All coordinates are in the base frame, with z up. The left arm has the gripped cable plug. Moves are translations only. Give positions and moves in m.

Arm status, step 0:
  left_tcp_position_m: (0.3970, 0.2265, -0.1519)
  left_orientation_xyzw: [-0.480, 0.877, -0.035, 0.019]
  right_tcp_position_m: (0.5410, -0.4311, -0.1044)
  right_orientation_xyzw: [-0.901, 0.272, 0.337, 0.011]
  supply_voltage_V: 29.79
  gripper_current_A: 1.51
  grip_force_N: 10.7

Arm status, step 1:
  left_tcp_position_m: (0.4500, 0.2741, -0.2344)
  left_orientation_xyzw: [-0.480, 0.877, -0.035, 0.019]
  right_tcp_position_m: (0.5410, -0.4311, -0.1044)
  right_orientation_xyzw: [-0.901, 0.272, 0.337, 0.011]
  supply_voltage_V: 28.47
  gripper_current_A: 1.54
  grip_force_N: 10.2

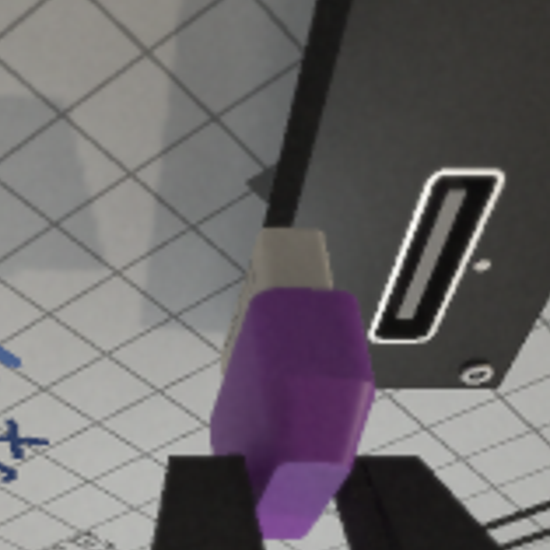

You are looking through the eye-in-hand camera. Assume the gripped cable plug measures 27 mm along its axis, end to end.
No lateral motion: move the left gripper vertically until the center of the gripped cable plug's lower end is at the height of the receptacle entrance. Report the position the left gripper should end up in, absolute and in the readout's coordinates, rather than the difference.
(0.4500, 0.2741, -0.2405)
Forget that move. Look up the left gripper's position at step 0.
(0.3970, 0.2265, -0.1519)
